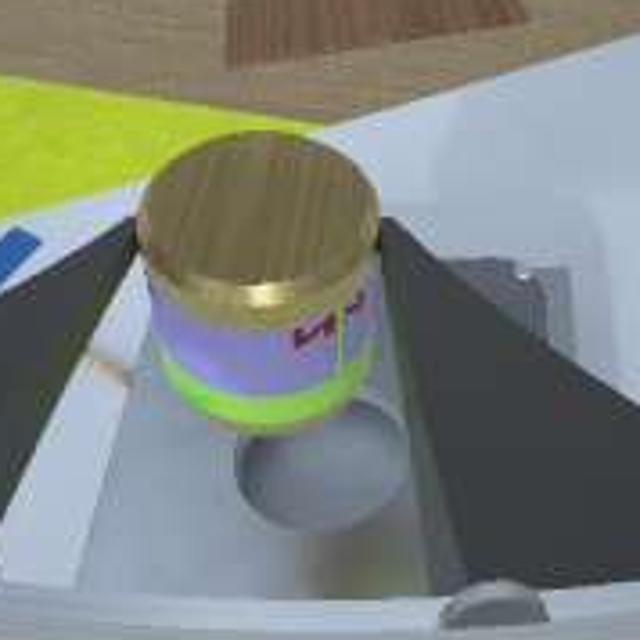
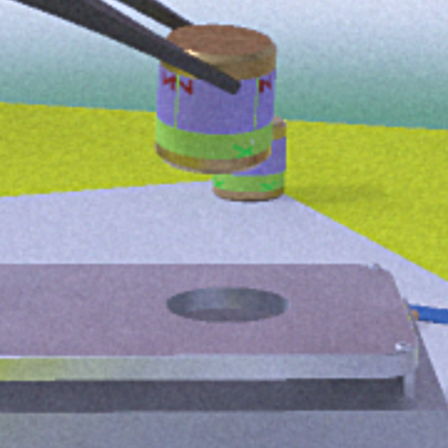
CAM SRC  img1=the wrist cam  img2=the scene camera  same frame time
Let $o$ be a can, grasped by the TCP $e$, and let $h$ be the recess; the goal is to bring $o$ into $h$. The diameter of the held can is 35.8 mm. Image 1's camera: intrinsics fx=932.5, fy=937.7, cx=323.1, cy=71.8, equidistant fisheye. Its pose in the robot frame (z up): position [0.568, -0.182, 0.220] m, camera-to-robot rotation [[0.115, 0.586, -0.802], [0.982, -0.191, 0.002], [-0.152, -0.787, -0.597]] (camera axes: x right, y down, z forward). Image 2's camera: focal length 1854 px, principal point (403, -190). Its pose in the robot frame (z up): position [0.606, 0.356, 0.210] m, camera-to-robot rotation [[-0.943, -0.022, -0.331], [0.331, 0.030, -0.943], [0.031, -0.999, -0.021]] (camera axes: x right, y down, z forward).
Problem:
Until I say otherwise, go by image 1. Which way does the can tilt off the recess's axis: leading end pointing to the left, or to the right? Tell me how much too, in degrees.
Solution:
8 deg left

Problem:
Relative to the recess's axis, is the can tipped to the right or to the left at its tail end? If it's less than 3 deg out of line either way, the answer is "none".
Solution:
right

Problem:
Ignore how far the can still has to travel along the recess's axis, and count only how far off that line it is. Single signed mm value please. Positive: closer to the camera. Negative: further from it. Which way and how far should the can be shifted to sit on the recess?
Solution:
-4.9
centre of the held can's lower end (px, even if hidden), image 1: (267, 354)
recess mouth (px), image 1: (320, 452)
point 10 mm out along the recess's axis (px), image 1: (312, 429)
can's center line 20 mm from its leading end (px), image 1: (262, 279)
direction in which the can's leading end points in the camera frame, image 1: [0.00, 0.80, 0.60]
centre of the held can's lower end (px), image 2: (212, 155)
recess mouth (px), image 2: (227, 304)
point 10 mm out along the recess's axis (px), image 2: (228, 272)
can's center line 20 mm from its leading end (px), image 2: (216, 93)
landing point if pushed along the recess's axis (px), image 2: (208, 302)
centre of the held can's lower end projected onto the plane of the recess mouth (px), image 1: (310, 476)

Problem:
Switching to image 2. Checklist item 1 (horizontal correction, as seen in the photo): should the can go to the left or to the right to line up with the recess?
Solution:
Right

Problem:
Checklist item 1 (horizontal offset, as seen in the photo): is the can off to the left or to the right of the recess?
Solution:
Left
